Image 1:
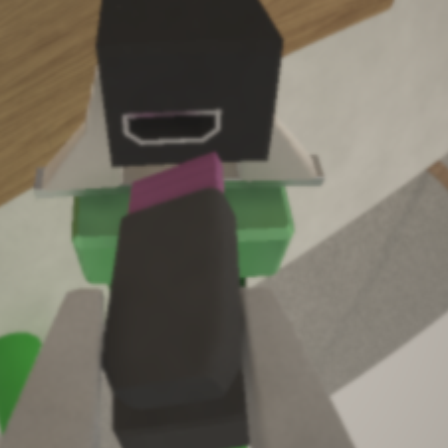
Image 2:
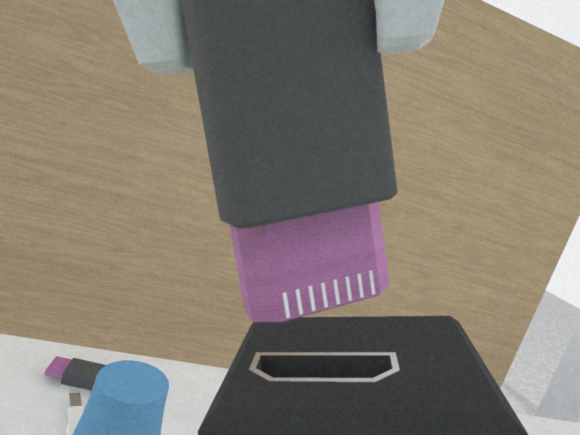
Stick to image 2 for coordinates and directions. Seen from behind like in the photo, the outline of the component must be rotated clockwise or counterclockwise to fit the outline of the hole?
clockwise
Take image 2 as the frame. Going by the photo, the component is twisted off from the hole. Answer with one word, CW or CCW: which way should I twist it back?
CW
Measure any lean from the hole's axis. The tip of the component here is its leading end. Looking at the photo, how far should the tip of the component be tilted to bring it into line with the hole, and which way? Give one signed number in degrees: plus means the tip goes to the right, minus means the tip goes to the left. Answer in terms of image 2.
-5°
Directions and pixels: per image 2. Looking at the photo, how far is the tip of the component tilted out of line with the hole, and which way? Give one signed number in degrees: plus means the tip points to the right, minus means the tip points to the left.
5°
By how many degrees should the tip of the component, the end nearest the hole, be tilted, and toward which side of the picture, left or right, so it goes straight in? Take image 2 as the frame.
5° to the left
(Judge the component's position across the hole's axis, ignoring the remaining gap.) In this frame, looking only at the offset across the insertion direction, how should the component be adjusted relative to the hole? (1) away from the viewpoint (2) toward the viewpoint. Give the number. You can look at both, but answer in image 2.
1
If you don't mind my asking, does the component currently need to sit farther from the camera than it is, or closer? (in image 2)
farther
